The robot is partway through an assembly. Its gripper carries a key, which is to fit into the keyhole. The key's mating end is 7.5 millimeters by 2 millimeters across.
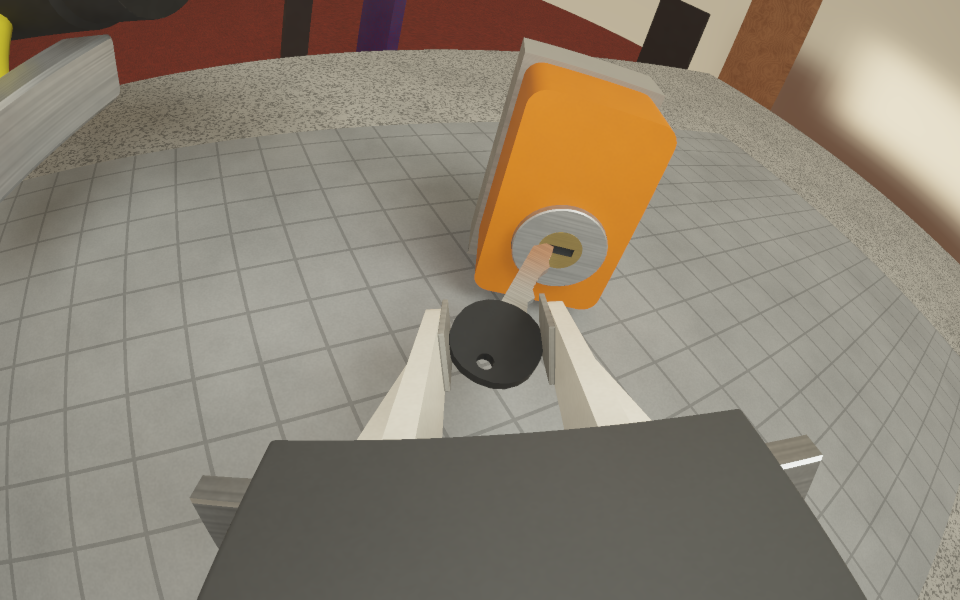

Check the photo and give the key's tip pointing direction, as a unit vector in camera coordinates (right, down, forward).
[0.42, -0.70, 0.58]
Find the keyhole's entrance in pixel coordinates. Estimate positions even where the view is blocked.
(559, 250)
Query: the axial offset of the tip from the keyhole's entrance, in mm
9 mm
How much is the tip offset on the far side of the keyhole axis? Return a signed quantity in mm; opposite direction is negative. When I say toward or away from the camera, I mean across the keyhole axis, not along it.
-9
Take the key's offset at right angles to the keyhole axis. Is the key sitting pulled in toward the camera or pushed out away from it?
Pulled in toward the camera, 9 mm.
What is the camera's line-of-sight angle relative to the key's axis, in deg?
46°
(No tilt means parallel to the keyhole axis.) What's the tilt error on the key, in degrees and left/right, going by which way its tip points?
23° right
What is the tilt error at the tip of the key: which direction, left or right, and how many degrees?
Right, 23°
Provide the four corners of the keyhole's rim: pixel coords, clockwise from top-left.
(548, 243), (574, 250), (571, 257), (545, 251)
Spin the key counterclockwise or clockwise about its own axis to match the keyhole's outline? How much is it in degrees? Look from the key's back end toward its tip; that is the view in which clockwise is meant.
0°
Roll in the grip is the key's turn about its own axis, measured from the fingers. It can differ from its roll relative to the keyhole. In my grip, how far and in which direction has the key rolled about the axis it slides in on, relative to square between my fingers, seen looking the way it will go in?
14° clockwise
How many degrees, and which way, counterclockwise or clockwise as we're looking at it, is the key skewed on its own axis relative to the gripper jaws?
14 degrees clockwise
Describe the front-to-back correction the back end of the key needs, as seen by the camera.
Leaning toward the camera
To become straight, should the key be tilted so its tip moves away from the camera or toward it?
It should be tilted so its tip moves away from the camera.
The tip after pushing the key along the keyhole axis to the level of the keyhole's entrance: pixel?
(547, 227)
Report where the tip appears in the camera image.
(548, 247)
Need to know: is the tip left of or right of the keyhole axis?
left
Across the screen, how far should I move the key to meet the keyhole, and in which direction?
3 mm to the right
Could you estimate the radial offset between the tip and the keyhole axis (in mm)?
9 mm
